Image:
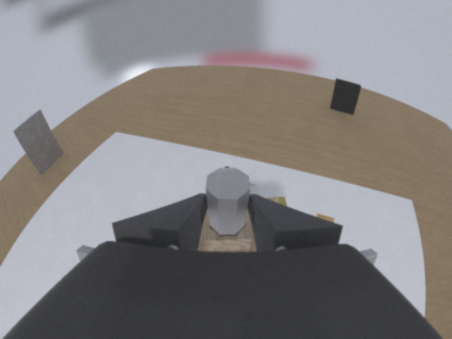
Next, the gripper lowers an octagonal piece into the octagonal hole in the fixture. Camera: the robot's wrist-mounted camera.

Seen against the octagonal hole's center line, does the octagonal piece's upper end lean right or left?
right
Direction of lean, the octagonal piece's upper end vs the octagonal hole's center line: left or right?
right
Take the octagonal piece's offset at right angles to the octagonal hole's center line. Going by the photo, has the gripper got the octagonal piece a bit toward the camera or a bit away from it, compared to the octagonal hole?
A bit toward the camera, 3 mm.
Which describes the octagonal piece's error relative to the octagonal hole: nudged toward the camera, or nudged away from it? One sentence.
It's nudged toward the camera.
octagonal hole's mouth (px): (227, 220)
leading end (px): (227, 219)
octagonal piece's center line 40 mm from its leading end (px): (227, 189)
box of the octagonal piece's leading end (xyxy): [210, 206, 244, 234]
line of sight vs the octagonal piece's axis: 32.5°
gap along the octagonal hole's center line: 7 mm
